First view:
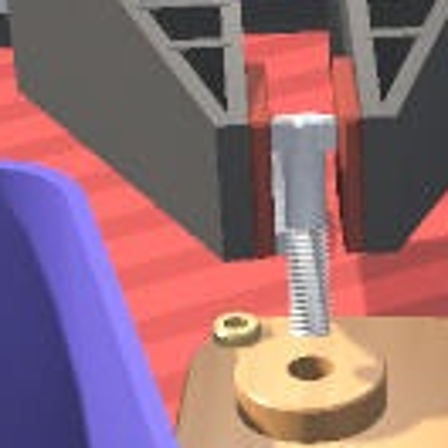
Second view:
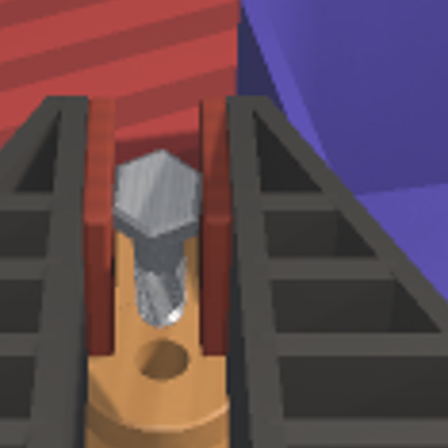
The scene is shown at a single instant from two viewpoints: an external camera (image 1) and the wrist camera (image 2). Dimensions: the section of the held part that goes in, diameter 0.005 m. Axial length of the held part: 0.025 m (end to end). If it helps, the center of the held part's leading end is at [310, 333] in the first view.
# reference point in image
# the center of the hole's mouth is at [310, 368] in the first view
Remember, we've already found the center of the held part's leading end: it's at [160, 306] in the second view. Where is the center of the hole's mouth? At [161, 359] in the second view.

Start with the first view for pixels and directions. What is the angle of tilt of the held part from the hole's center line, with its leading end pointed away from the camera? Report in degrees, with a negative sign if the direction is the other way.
-20
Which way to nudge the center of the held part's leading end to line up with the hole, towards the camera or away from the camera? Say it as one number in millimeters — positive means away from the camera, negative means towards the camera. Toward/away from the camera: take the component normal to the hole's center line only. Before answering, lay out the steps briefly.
The first view: leading end at [310, 333], hole at [310, 368]
The second view: leading end at [160, 306], hole at [161, 359]
Let g be the gap along the axis, d the offset away from the first view's camera, and s the offset to the right in the first view
s ≈ 0.2 mm
In the first view it looks 4.0 mm out along the axis: 0.85 g + 0.53 d = 4.0
In the second view it looks 5.4 mm out along the axis: 0.66 g - 0.75 d + 0.02 s = 5.4
Solving: g = 5.9 mm, d = -2.0 mm
Answer: 2.0
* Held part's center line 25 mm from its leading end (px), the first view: [303, 119]
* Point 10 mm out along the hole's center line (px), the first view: [307, 295]
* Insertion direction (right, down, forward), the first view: [0.04, 0.80, 0.60]
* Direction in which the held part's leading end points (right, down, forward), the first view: [0.03, 0.96, 0.29]
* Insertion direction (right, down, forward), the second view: [0.00, 0.77, 0.64]
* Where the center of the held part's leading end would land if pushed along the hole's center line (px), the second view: [160, 345]
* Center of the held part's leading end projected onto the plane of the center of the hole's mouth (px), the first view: [312, 376]
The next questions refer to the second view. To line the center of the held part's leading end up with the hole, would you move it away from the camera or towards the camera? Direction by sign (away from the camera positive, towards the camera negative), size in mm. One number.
-1.9
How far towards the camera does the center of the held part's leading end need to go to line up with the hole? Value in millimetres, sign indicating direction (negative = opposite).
1.9
